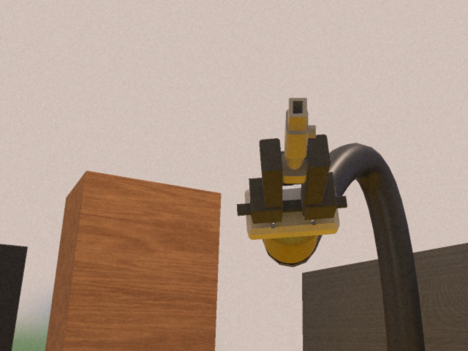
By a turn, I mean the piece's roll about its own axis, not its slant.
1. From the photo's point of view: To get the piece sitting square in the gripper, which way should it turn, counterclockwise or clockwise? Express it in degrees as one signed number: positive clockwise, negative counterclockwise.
-5.0
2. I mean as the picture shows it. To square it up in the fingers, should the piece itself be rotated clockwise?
no
